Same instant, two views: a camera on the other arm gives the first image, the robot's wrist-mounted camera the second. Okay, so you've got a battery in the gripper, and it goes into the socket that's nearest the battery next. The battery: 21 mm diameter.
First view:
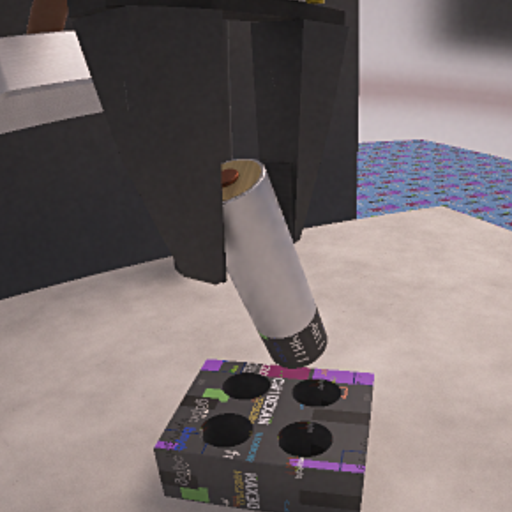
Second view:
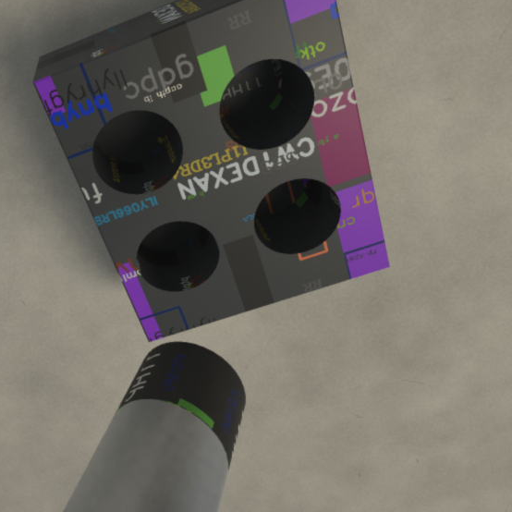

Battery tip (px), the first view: (298, 344)
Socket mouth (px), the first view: (304, 438)
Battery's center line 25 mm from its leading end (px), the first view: (277, 296)
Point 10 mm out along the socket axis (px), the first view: (305, 419)
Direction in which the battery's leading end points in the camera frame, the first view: [0.28, 0.60, 0.75]
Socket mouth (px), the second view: (177, 257)
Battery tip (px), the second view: (191, 385)
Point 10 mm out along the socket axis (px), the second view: (184, 278)
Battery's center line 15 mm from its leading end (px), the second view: (170, 441)
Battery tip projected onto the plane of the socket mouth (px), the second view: (159, 258)
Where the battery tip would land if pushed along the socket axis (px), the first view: (299, 445)
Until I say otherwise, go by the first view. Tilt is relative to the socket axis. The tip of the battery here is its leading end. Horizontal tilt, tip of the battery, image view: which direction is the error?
Right
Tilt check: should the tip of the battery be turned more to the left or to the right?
left
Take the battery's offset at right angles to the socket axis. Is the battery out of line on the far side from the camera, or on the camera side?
On the camera side, 4.4 mm.
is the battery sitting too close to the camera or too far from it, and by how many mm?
too close to the camera, 4.4 mm
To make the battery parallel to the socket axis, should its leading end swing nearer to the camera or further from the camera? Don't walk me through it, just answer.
Nearer
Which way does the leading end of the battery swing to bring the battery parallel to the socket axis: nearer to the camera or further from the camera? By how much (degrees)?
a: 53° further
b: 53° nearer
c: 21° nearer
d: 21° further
c
